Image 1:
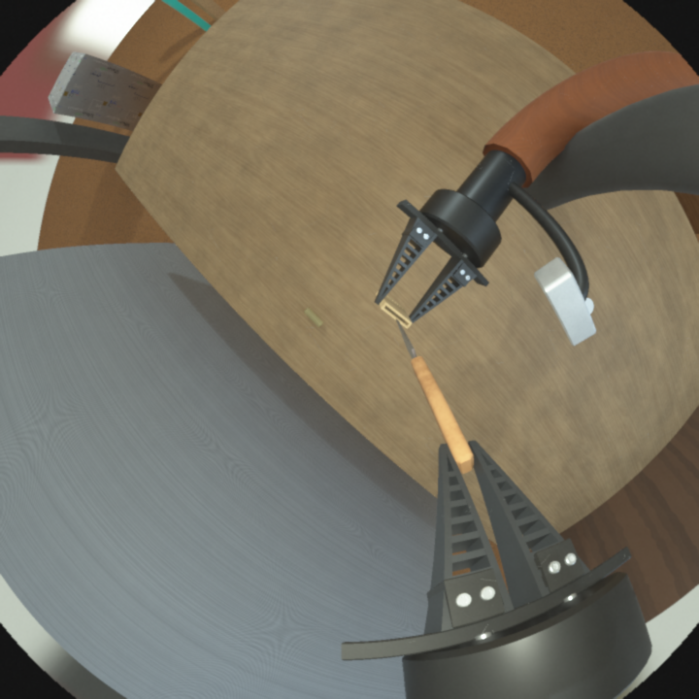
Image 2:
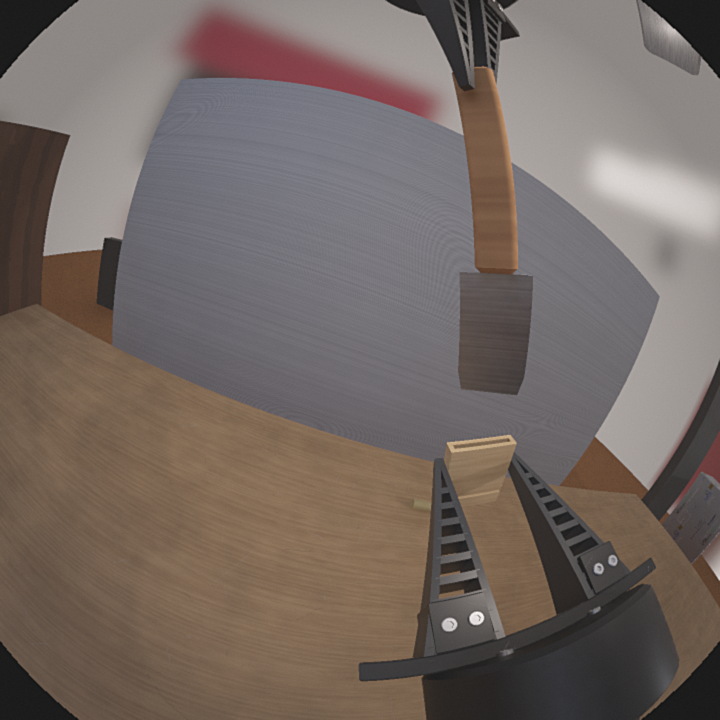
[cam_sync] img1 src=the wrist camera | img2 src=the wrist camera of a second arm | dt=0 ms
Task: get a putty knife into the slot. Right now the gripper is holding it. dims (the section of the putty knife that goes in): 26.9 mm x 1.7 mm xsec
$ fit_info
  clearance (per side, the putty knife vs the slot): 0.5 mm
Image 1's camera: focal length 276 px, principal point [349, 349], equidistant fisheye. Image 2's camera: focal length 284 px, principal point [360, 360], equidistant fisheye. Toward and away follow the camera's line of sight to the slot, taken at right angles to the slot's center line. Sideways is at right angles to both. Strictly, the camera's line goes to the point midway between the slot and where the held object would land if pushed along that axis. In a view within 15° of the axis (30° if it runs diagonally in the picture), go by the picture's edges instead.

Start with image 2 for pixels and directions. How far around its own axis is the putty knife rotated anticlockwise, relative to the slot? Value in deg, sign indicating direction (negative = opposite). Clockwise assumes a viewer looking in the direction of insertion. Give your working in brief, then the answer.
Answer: Across its tip, its midline runs from [461, 388] to [516, 394]
Matched to the slot, that would run from [463, 395] to [512, 388]
So it's rolled about 28° clockwise
So: -28
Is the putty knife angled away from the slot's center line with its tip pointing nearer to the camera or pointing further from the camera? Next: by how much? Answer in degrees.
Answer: 3 deg further
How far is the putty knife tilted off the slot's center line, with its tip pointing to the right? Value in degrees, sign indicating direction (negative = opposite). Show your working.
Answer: Tip at [489, 391]
50 mm back along its center line: [496, 264]
If it were straight, that would be at [503, 264]
The difference has a component of 7.5 px to the left
At about 2.73 px/mm, that's 7.5 / 2.73 = 2.7 mm
Its back end leans asin(2.7 / 50) = 3° that way, so its tip points to the right
So: 3
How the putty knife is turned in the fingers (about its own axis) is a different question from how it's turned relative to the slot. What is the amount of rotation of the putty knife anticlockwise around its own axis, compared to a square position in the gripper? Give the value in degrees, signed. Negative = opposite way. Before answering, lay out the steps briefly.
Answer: Across its tip, its midline runs from [461, 388] to [516, 394]
Square in the fingers, that would run from [465, 383] to [514, 400]
So it's rolled about 24° anticlockwise
So: 24
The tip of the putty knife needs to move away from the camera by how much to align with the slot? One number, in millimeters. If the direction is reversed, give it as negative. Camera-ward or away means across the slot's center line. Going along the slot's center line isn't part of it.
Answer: -2.1
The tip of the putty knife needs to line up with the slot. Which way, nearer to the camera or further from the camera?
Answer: Nearer
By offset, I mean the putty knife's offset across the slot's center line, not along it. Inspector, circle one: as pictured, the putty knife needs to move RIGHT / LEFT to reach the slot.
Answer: Right
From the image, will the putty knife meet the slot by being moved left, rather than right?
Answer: No
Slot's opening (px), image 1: [396, 315]
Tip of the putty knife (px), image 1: [400, 330]
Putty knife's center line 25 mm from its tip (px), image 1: [409, 347]
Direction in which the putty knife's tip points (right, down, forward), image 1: [-0.09, -0.53, 0.84]
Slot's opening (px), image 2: [483, 443]
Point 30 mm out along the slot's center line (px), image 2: [496, 381]
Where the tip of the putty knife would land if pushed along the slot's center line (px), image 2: [478, 439]
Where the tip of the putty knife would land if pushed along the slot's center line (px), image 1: [395, 318]
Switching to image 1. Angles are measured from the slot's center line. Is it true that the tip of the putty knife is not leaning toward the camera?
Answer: No
